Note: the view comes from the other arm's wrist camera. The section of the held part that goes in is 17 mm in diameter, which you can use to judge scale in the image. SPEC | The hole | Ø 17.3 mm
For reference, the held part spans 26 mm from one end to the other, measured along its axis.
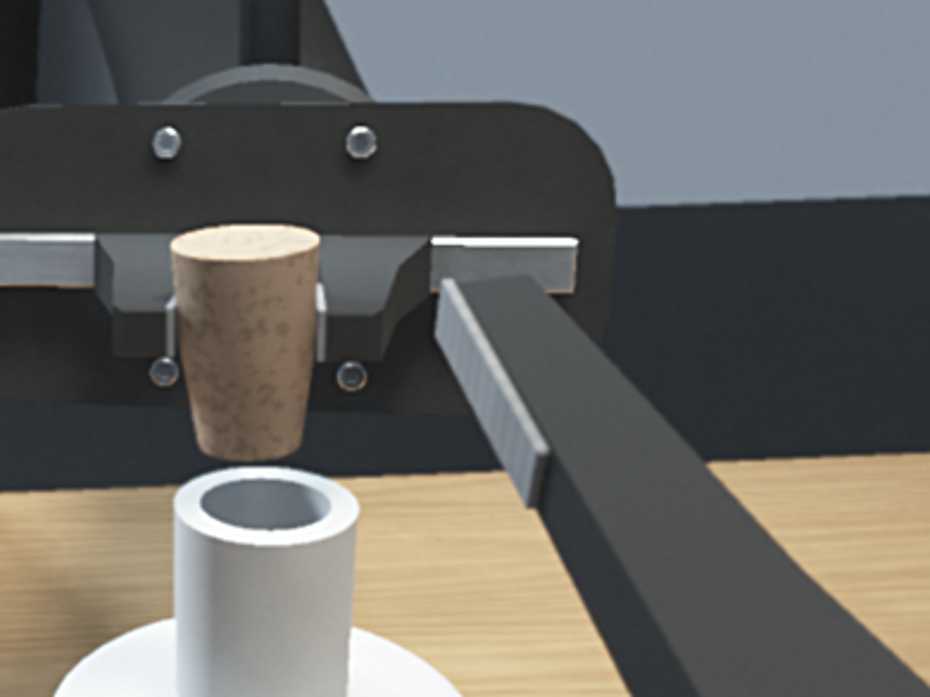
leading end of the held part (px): (249, 441)
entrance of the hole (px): (265, 503)
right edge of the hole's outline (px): (332, 505)
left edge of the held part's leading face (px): (199, 442)
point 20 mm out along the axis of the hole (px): (268, 358)
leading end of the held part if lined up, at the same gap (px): (266, 443)
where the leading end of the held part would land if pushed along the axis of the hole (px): (248, 501)
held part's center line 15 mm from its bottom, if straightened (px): (251, 330)
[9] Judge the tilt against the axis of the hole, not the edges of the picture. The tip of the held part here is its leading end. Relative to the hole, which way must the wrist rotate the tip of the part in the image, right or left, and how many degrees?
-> Left, 2 degrees
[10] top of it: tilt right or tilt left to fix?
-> right
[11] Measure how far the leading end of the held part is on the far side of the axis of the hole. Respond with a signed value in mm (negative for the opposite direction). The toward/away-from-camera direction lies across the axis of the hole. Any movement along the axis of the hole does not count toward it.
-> 0.4
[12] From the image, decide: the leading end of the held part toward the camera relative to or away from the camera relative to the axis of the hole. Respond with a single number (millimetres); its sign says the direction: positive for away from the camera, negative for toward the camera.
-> 0.4
